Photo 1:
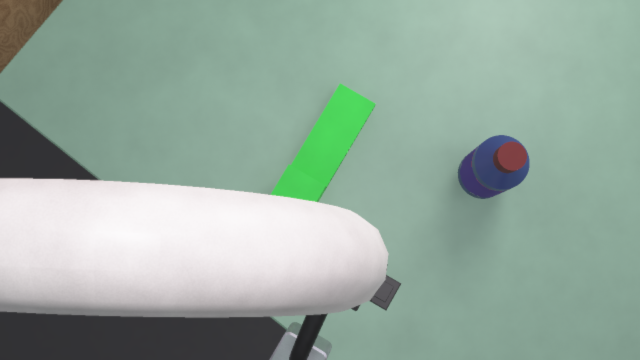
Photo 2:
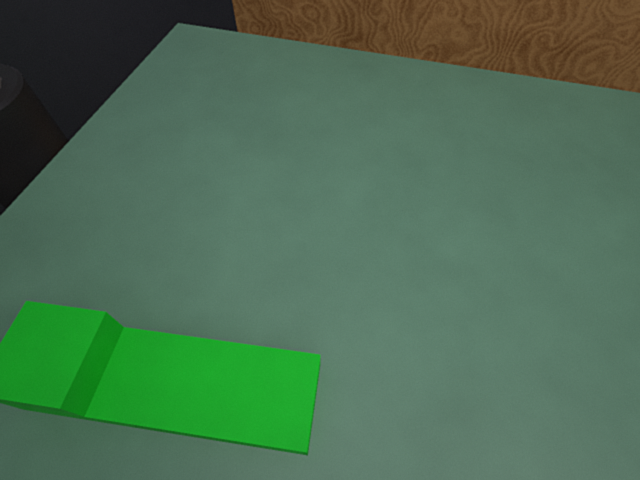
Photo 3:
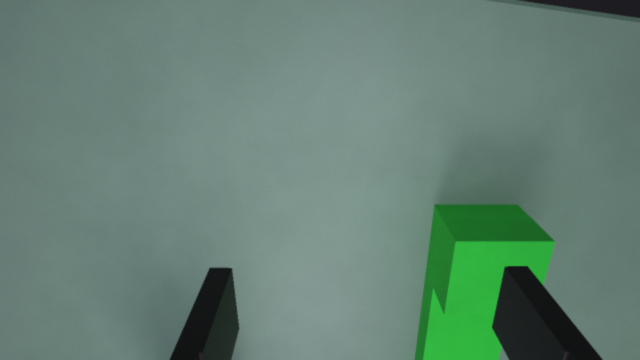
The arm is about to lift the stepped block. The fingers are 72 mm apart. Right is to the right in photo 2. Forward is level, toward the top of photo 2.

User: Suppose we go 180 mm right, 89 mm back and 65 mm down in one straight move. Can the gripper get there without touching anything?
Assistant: No
